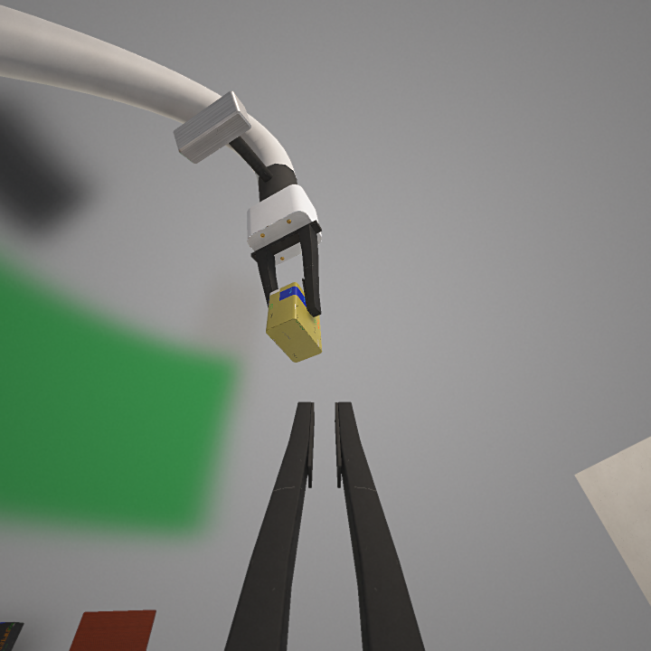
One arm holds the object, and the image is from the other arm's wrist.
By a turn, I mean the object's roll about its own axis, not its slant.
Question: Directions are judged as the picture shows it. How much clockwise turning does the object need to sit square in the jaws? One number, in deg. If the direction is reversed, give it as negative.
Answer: 0

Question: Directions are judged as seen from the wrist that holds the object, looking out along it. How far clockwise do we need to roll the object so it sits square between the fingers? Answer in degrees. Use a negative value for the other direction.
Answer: 0
